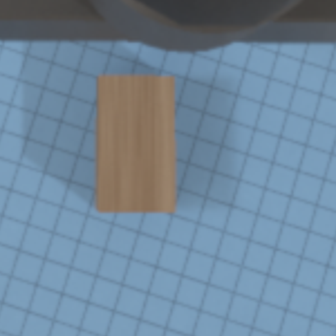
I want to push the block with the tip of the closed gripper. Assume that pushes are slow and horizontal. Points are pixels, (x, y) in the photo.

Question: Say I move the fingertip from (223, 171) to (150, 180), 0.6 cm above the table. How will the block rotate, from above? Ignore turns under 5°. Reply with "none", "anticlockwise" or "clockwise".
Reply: clockwise

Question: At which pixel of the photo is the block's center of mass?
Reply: (134, 143)

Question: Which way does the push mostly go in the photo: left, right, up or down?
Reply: left
